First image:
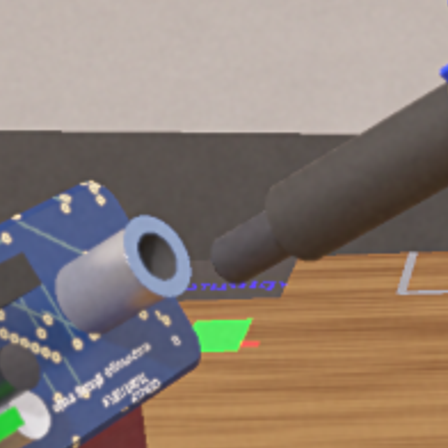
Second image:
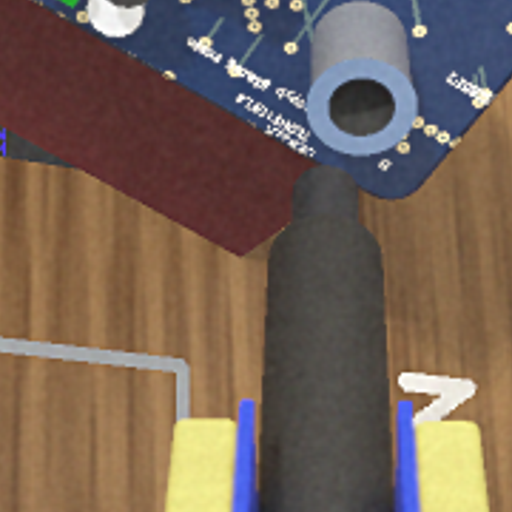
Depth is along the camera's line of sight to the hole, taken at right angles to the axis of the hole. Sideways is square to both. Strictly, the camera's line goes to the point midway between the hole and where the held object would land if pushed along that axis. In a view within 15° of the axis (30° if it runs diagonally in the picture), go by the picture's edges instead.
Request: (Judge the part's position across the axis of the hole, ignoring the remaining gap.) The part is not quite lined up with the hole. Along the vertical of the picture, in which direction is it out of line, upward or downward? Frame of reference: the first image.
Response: Downward

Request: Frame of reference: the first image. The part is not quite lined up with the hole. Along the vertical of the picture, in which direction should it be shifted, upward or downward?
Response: Upward

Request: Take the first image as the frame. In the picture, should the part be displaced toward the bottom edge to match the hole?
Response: No
